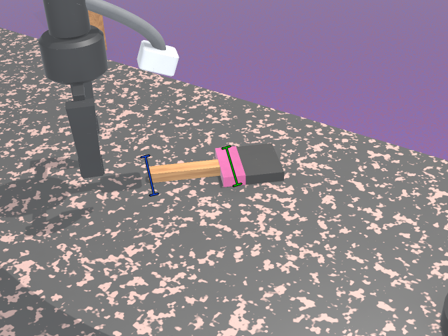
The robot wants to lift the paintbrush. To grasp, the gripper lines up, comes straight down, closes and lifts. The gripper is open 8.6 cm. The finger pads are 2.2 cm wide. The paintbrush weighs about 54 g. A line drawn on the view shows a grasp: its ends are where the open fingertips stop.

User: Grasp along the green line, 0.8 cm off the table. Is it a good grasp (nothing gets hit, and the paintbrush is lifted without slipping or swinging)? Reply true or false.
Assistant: true
